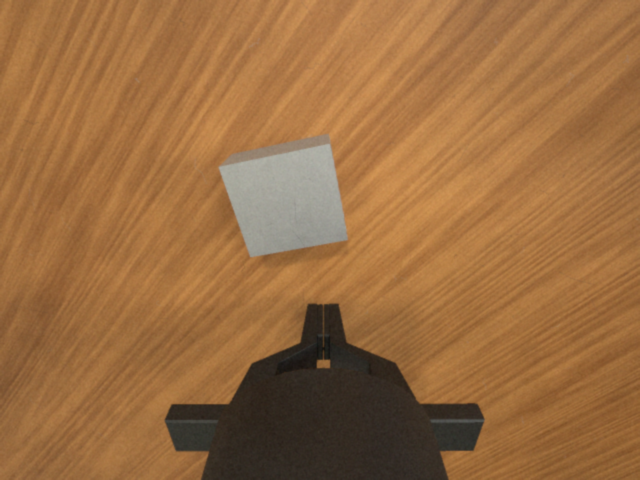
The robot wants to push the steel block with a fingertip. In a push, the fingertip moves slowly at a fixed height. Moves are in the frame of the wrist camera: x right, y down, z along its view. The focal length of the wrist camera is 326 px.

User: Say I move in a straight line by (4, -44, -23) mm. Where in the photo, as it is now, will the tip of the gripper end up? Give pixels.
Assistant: (333, 213)

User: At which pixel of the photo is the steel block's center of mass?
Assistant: (289, 196)

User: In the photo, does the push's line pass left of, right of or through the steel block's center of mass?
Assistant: Right of it

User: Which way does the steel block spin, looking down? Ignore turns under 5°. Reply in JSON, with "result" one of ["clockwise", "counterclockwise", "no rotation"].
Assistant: {"result": "counterclockwise"}
